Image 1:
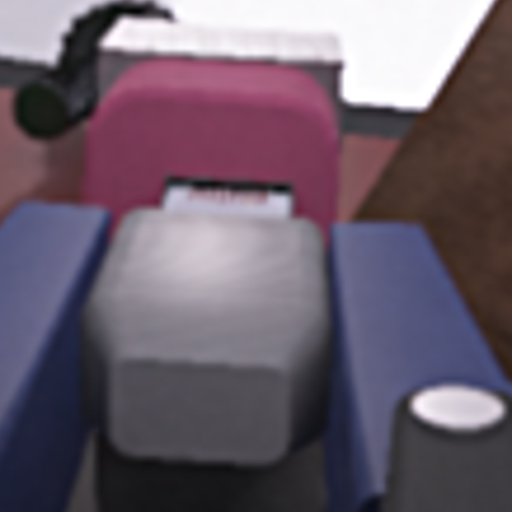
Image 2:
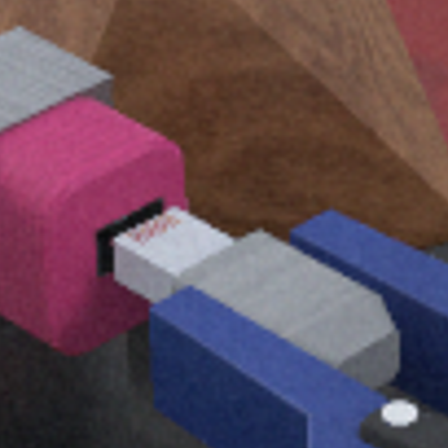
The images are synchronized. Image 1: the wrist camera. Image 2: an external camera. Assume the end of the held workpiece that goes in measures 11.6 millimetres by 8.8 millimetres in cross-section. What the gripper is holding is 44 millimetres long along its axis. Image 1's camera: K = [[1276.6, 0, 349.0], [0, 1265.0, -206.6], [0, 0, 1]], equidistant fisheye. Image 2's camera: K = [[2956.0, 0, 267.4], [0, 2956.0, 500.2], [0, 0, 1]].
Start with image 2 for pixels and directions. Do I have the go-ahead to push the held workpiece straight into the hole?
Yes. It's lined up and straight, so push it straight in.
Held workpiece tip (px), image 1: [227, 222]
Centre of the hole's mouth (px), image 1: [227, 216]
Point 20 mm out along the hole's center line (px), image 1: [216, 284]
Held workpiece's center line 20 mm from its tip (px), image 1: [217, 292]
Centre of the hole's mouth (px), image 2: [131, 237]
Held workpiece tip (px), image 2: [144, 242]
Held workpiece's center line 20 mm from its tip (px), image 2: [243, 299]
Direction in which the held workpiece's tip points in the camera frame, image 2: [-0.69, -0.43, 0.58]
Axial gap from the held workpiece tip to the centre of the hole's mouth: 2.5 mm
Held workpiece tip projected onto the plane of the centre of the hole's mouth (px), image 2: [132, 235]
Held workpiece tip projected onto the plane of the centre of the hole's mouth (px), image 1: [228, 214]
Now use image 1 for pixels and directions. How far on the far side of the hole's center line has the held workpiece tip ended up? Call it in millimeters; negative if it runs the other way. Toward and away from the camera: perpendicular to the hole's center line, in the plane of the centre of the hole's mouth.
-0.2
